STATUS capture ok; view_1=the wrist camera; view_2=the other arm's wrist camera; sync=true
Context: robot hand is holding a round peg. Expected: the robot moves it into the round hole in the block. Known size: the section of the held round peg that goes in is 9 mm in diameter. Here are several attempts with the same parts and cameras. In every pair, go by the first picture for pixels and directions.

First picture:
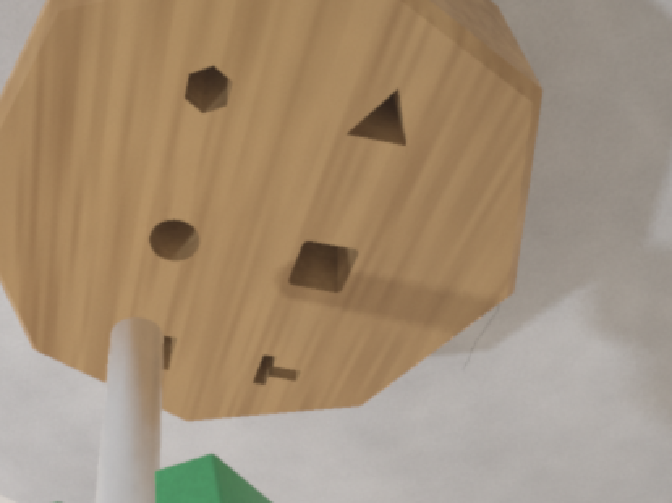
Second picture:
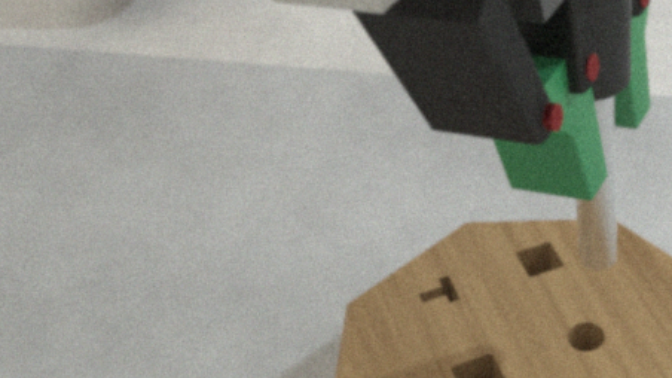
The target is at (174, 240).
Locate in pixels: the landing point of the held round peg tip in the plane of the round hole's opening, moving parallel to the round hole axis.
(149, 245)

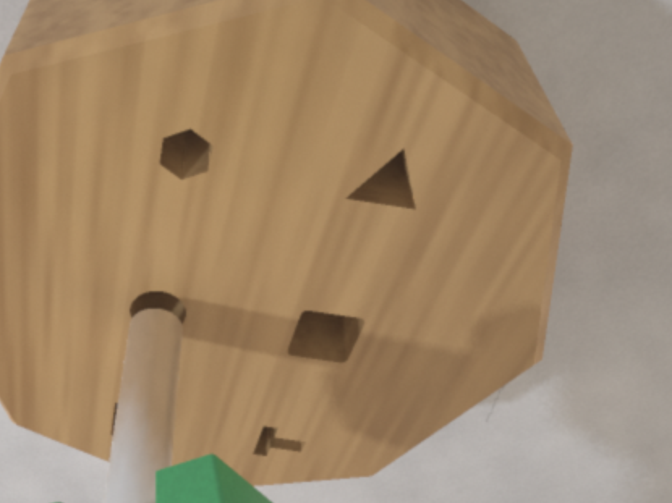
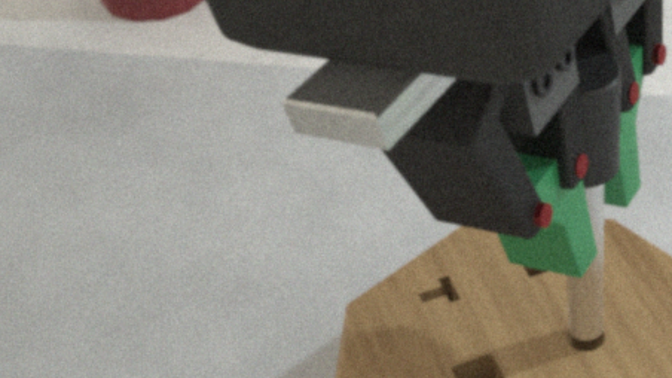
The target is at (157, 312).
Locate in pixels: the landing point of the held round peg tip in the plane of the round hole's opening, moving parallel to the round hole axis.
(157, 312)

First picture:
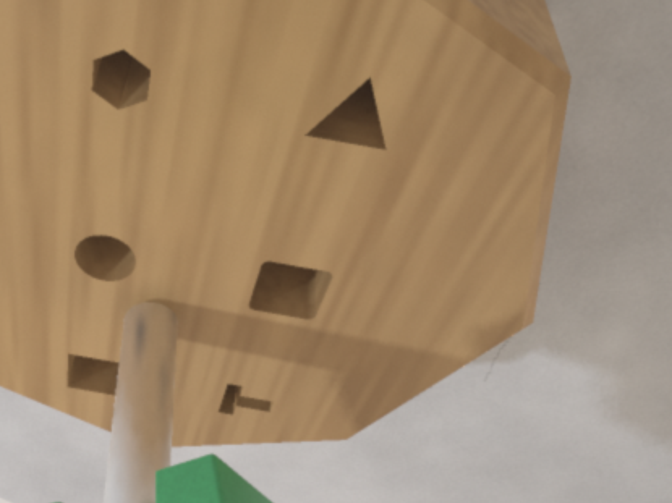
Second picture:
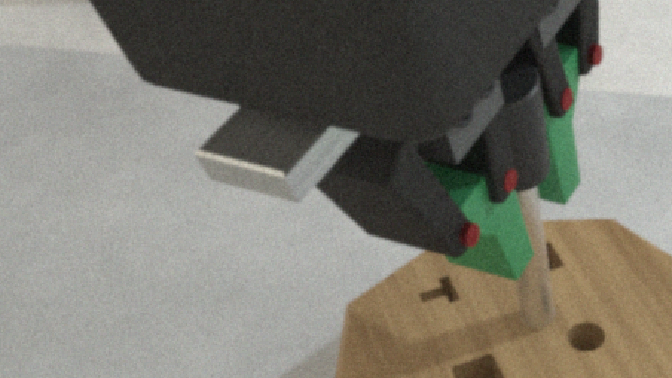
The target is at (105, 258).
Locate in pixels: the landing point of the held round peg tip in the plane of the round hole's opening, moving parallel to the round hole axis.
(151, 315)
